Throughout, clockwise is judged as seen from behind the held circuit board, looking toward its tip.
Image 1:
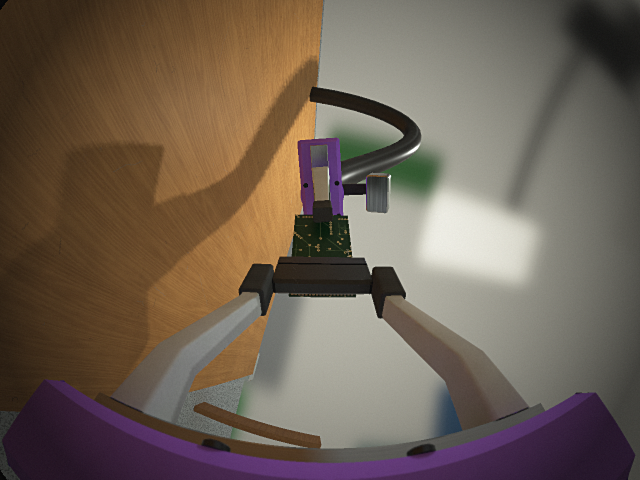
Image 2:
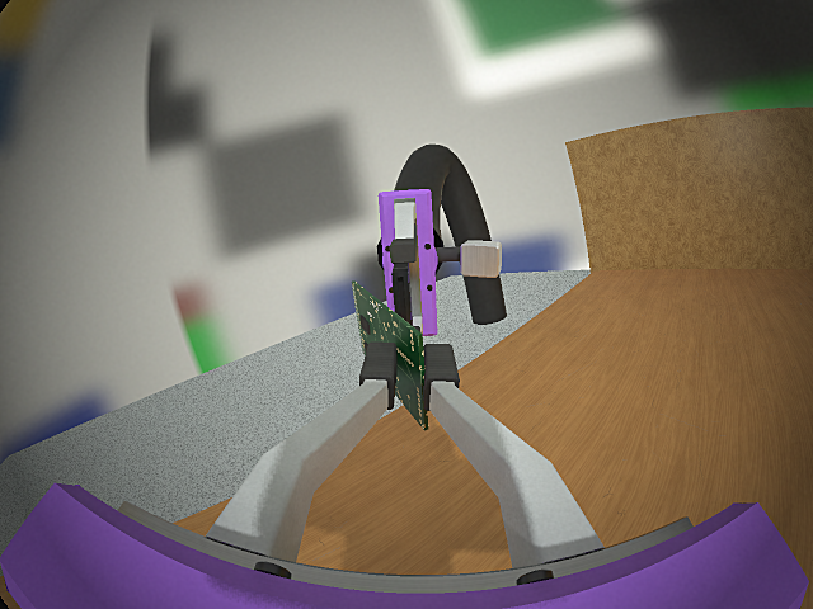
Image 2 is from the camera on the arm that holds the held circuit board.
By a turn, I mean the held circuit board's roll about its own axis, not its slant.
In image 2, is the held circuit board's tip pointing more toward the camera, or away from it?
Away
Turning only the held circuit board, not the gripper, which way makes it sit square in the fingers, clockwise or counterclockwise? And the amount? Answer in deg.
7° clockwise
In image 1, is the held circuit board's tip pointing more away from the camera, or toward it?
Toward
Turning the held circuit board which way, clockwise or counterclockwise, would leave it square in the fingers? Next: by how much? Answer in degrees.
7° clockwise
